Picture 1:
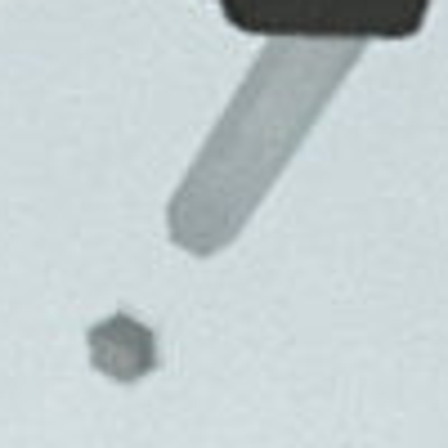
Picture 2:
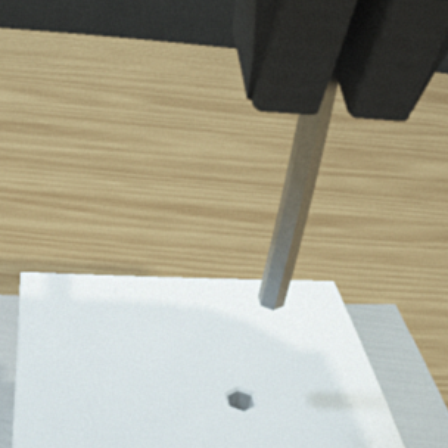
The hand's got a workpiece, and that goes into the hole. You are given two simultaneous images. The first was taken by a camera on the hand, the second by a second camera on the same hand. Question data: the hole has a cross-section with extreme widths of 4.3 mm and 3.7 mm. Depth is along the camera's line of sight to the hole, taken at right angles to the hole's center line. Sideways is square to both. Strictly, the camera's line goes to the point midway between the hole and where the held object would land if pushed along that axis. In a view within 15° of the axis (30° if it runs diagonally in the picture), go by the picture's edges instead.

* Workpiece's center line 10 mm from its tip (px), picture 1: (256, 137)
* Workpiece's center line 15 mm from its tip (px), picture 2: (294, 205)
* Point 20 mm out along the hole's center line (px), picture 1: (224, 202)
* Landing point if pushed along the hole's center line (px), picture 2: (244, 398)
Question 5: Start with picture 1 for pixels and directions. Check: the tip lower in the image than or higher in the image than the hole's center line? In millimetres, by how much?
Lower, 0.1 mm
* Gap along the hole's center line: 17.2 mm
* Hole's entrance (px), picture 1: (123, 344)
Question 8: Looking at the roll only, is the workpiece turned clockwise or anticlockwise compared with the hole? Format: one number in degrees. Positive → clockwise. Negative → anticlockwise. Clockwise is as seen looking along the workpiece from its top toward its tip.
0.9
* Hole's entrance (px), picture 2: (241, 398)
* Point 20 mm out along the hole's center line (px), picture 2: (270, 286)
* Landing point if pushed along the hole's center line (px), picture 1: (114, 346)
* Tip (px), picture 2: (270, 302)
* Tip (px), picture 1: (198, 226)
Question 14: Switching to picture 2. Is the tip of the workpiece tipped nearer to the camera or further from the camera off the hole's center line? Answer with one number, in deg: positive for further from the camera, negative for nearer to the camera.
1.1
